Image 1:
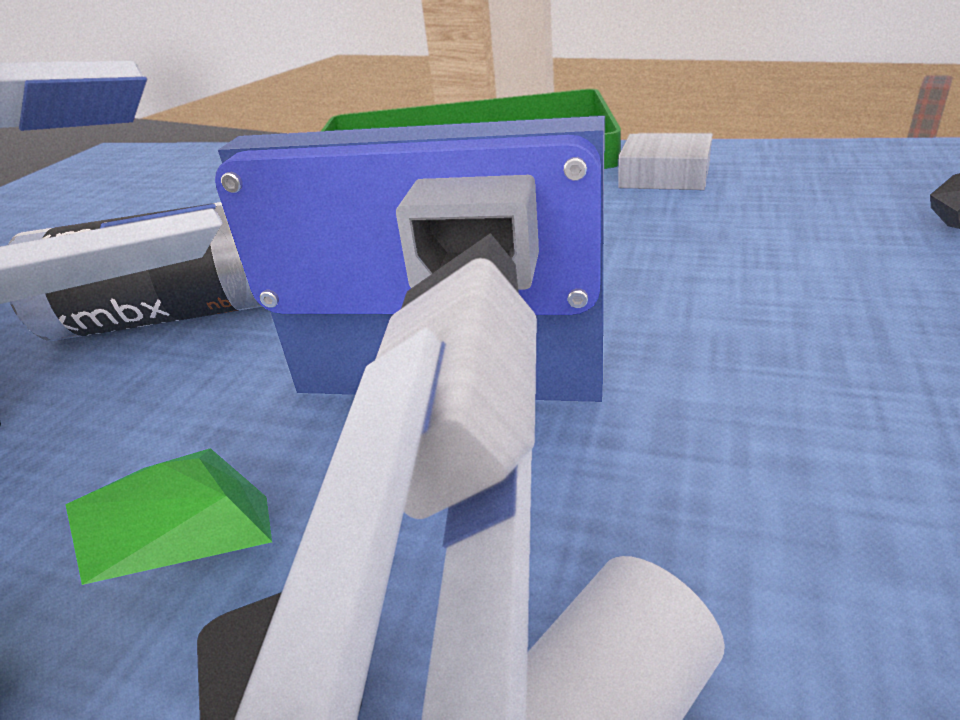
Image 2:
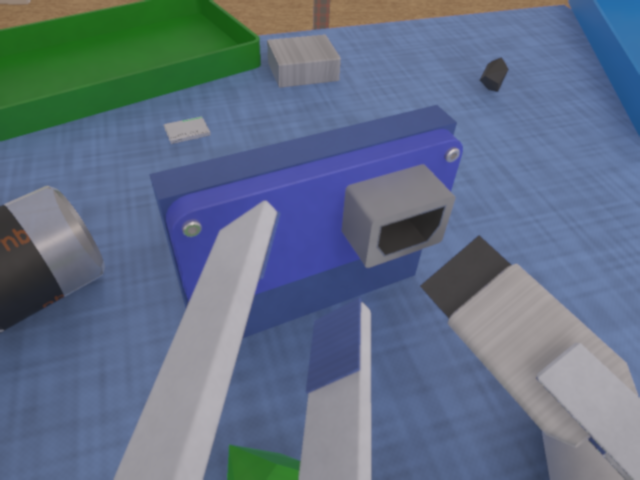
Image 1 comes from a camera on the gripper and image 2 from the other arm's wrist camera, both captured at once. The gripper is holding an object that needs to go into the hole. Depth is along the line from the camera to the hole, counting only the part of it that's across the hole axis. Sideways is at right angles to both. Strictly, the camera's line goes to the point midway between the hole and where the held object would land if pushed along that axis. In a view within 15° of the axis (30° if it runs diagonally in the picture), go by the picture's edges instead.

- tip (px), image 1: (468, 286)
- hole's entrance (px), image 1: (464, 248)
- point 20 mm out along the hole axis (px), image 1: (445, 292)
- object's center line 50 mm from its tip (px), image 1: (435, 461)
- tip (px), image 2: (453, 268)
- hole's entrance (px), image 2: (409, 232)
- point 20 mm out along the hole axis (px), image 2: (447, 279)
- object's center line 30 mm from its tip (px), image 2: (532, 348)
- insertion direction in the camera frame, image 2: [-0.42, -0.67, 0.61]
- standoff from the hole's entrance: 17 mm
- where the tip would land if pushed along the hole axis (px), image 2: (421, 229)
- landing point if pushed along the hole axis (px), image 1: (483, 249)

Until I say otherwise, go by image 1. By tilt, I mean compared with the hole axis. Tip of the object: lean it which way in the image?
Right

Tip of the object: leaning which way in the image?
Left

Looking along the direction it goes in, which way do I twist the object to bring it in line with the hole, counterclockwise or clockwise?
Twist it 32° clockwise.

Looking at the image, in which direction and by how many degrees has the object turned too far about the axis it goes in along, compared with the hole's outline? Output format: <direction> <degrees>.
counterclockwise 32

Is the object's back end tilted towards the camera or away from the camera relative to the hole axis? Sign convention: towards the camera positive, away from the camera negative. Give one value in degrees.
2

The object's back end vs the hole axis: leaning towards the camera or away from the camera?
towards

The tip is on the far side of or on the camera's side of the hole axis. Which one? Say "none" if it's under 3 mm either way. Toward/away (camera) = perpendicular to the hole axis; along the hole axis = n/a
none

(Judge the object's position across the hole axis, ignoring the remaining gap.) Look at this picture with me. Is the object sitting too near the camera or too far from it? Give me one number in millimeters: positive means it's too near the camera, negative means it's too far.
+2 mm

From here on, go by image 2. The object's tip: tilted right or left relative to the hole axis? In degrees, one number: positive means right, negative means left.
-4

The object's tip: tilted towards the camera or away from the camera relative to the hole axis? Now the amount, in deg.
towards, 3 degrees
